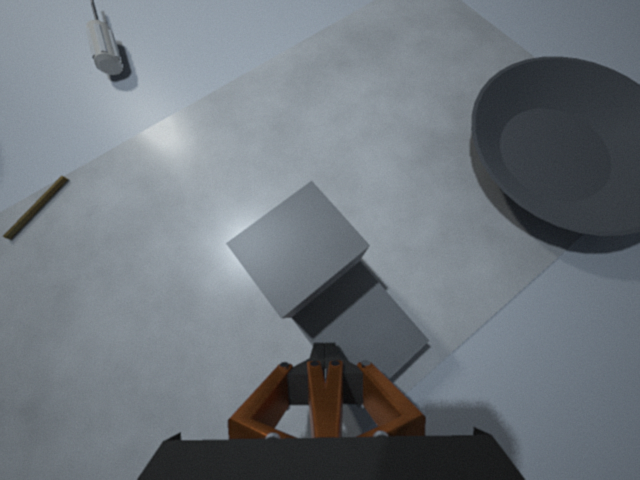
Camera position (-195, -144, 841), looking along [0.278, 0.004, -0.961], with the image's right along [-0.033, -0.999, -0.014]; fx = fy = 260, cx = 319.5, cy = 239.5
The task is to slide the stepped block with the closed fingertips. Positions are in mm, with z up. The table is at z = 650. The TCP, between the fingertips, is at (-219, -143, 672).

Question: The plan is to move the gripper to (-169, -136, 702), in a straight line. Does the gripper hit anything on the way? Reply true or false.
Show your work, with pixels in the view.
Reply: Path of the gripper's tip: (324, 355) to (307, 265)
Height above the table: 22 mm to 52 mm
After 25 mm, a finger hits the stepped block at (281, 318).
Answer: true
